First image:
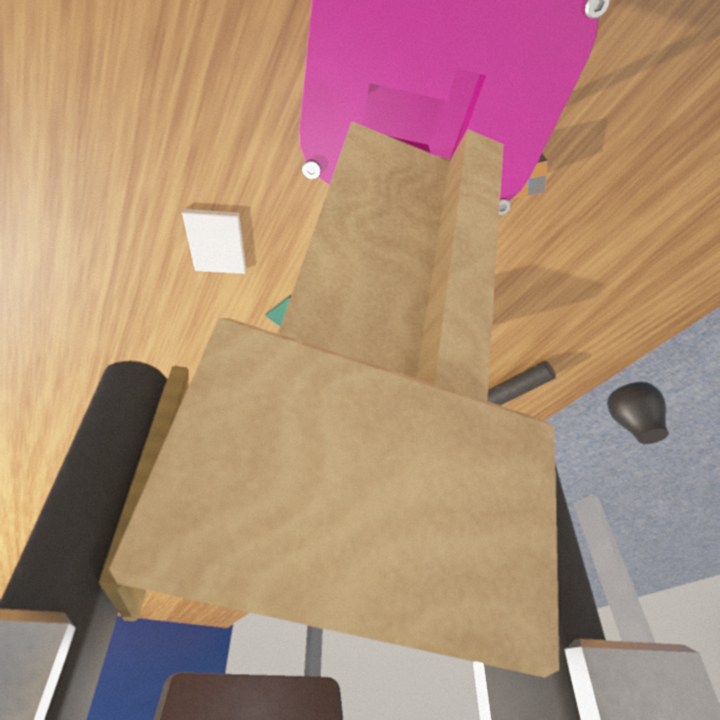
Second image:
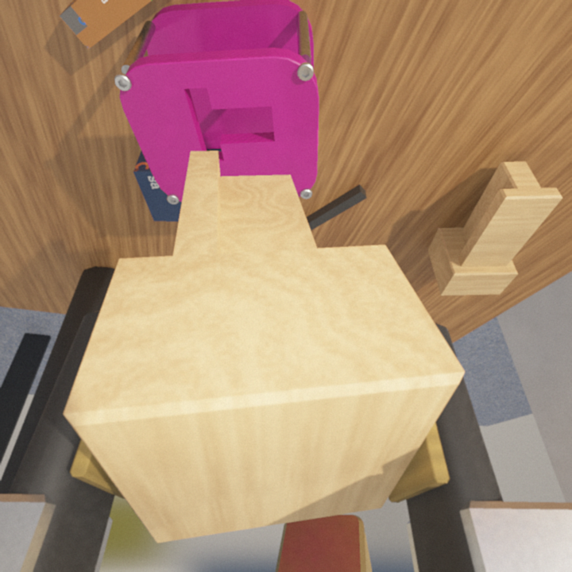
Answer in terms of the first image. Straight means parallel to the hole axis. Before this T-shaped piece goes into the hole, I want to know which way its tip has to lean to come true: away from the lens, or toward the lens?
Away from the lens
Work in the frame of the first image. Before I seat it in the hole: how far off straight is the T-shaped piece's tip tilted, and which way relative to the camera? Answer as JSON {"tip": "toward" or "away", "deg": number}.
{"tip": "toward", "deg": 9}
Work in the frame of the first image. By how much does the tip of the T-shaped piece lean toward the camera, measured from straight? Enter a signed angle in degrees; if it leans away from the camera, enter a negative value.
9°
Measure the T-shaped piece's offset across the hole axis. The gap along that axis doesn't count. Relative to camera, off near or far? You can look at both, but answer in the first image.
Near
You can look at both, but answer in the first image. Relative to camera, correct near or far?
Far
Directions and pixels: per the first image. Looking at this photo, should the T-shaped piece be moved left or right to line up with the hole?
It should be moved right.
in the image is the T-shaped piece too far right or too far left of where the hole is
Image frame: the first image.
too far left
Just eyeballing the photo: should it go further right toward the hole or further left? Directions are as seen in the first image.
It should go further right.
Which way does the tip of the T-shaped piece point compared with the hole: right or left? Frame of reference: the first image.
Right
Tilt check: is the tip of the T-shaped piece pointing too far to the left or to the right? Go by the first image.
right
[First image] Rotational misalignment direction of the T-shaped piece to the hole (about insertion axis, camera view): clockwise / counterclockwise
clockwise
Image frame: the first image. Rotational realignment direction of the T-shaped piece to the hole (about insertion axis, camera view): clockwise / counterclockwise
counterclockwise
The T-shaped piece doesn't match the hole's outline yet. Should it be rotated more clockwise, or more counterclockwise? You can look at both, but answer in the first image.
It should be rotated more counterclockwise.
